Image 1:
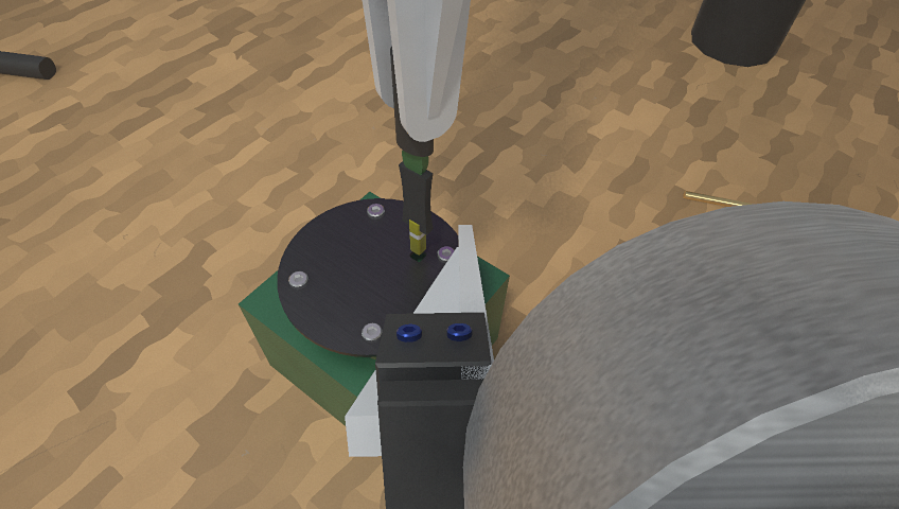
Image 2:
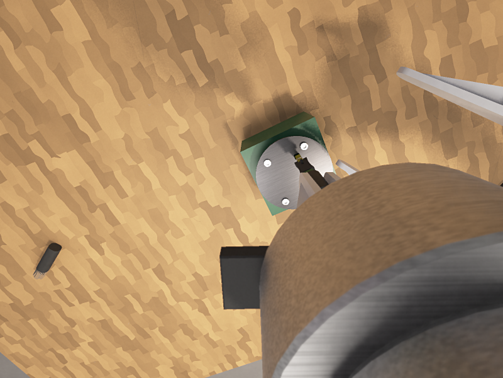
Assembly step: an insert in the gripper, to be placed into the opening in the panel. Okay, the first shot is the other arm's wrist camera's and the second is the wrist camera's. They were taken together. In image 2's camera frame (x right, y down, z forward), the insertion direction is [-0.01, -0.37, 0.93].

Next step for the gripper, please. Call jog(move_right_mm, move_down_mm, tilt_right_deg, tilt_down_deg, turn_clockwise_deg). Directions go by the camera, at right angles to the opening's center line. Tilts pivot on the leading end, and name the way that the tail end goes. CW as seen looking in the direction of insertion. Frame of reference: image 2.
jog(-0.3, 0.1, 0, 0, 1)
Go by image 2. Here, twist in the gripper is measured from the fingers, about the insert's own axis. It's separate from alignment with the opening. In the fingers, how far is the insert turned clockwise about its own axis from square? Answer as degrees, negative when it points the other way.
-25.1
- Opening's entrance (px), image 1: (418, 254)
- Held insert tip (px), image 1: (418, 248)
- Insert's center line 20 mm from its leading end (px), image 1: (417, 212)
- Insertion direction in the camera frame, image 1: [-0.02, 0.60, 0.80]
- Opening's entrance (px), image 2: (297, 156)
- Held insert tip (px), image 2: (298, 157)
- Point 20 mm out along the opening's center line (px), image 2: (301, 162)
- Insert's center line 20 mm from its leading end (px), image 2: (302, 163)
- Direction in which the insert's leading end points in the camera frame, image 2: [-0.01, -0.37, 0.93]
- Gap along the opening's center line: 4 mm
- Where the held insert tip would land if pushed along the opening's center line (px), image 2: (297, 156)
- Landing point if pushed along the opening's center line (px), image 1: (418, 255)
